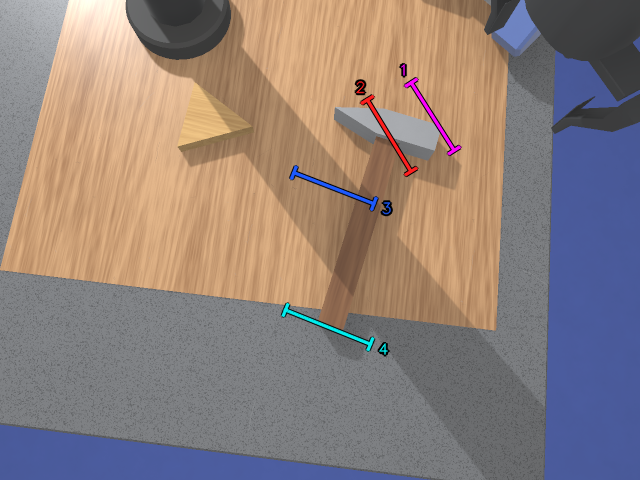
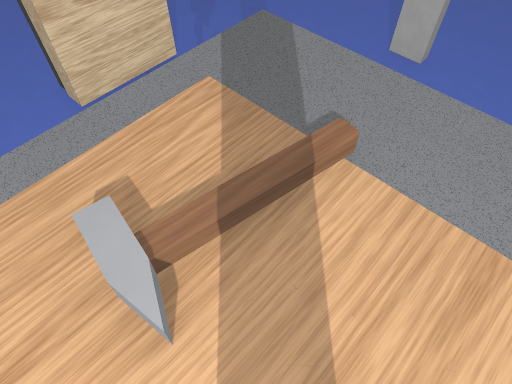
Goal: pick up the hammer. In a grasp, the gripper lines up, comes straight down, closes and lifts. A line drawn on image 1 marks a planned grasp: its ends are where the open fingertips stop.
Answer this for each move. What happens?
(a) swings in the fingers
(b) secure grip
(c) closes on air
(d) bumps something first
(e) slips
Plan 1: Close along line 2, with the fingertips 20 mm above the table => b
